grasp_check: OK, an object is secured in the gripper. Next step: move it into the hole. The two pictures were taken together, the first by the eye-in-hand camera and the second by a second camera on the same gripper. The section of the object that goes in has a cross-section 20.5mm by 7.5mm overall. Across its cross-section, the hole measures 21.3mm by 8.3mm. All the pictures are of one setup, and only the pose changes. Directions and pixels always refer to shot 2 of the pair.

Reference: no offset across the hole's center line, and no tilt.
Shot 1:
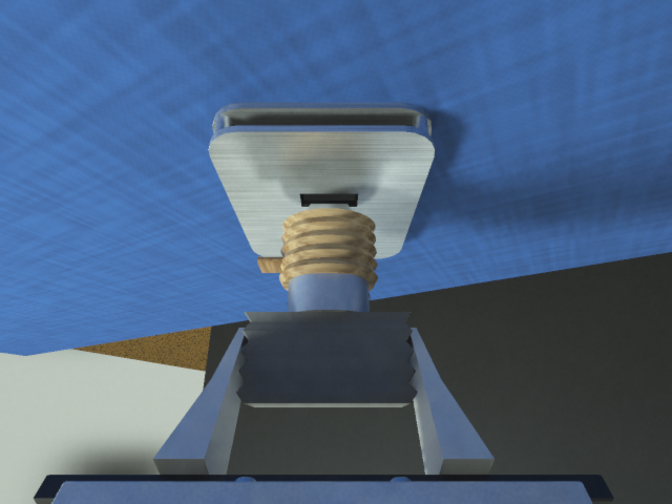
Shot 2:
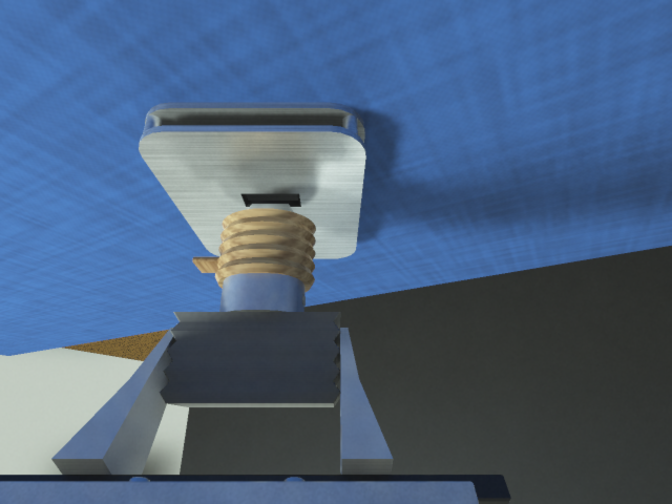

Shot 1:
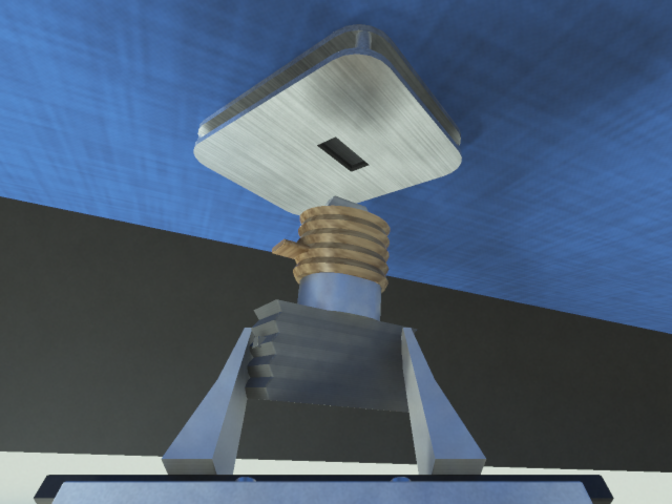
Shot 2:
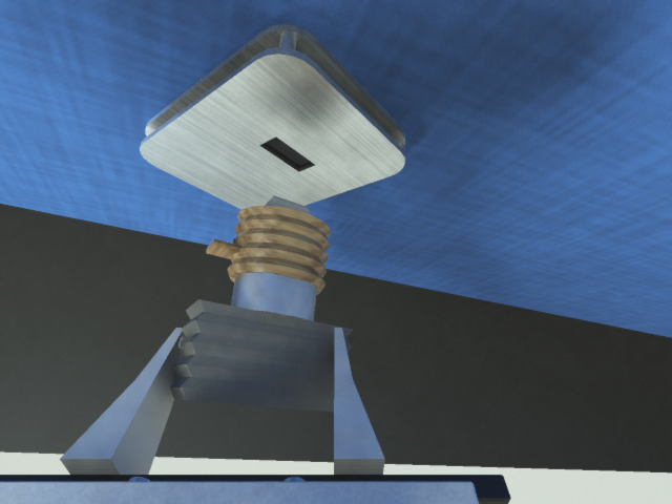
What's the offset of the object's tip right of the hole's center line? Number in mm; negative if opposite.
3
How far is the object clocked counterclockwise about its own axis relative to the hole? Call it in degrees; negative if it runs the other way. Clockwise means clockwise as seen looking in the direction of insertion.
20.4
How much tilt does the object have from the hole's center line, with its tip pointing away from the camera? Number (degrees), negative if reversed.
0.3
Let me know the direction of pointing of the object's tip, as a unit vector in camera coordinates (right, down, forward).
[0.08, -0.93, 0.36]

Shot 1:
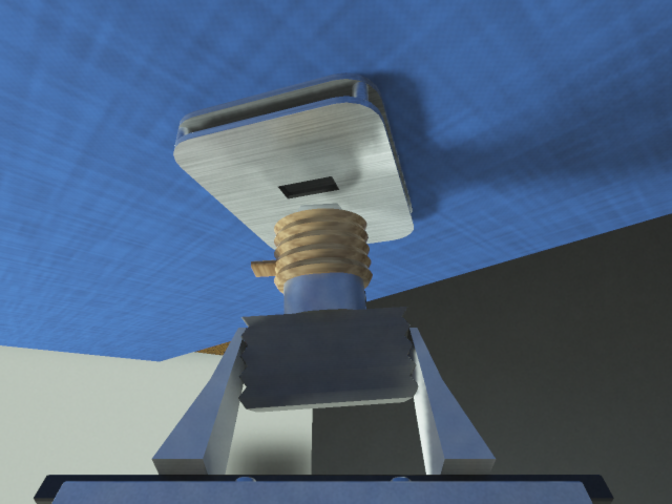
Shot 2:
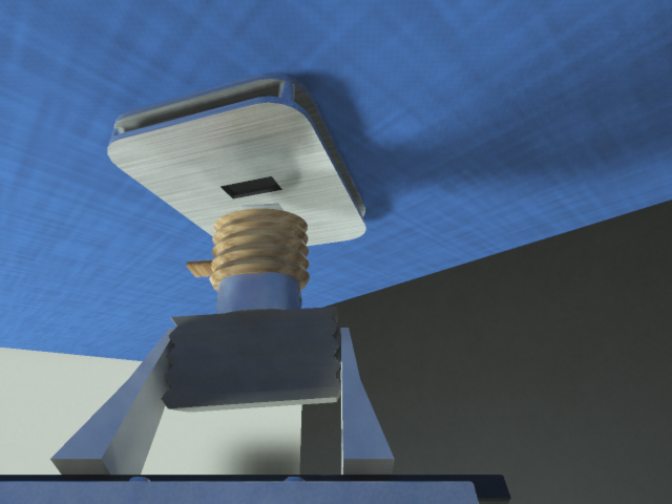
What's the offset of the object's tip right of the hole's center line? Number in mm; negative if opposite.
5
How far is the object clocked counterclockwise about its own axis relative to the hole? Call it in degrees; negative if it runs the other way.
-17.7
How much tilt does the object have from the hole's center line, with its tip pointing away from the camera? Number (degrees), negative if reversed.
1.8
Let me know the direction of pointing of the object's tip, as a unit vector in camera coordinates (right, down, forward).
[-0.06, -0.90, 0.42]
